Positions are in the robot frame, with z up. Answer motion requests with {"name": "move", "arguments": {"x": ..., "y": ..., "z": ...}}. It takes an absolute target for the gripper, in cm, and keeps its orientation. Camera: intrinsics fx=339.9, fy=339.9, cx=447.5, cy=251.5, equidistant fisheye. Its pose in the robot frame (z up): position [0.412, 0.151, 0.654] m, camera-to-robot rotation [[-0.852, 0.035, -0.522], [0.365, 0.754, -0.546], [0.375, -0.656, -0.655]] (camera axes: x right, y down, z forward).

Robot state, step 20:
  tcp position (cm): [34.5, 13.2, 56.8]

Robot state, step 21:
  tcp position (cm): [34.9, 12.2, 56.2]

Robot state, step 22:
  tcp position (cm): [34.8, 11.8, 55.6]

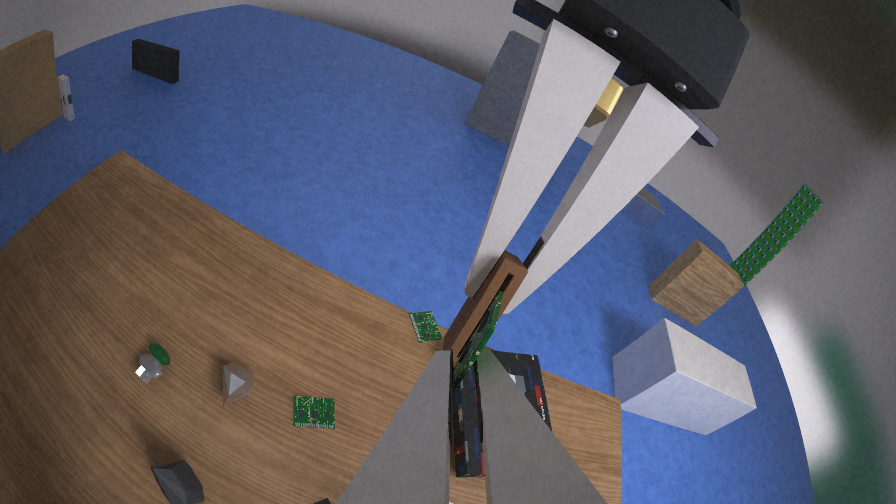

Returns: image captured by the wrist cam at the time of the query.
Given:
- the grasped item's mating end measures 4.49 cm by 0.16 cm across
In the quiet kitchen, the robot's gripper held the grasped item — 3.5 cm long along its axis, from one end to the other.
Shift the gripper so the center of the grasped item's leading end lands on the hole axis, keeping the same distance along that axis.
{"name": "move", "arguments": {"x": 34.4, "y": 11.9, "z": 56.0}}
